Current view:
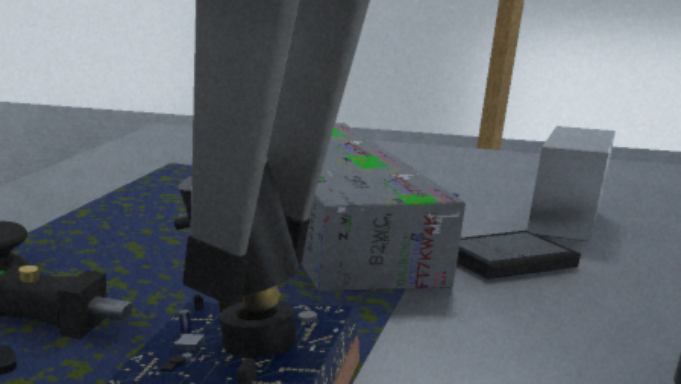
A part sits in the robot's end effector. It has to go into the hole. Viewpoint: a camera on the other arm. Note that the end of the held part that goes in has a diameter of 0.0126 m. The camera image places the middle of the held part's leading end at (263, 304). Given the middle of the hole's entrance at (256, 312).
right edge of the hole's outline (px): (275, 310)
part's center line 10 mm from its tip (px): (255, 278)
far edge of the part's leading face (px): (262, 298)
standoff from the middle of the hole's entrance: 5 mm
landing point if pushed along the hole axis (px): (264, 318)
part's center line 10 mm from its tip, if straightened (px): (260, 276)
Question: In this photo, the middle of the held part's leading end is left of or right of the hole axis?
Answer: right
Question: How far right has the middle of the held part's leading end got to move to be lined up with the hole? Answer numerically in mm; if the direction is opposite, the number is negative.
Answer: -3
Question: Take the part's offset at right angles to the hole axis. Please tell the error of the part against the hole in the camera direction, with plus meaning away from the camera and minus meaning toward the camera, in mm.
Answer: -7 mm
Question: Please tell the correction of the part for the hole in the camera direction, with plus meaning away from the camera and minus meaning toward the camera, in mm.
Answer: +7 mm
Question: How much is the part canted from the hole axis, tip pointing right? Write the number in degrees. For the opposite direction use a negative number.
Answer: 10.5
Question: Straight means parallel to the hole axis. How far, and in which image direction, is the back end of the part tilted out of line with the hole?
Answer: 10.5° to the left
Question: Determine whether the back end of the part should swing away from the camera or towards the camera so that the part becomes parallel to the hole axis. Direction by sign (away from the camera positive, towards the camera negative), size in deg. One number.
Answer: 1.3
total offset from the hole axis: 7 mm
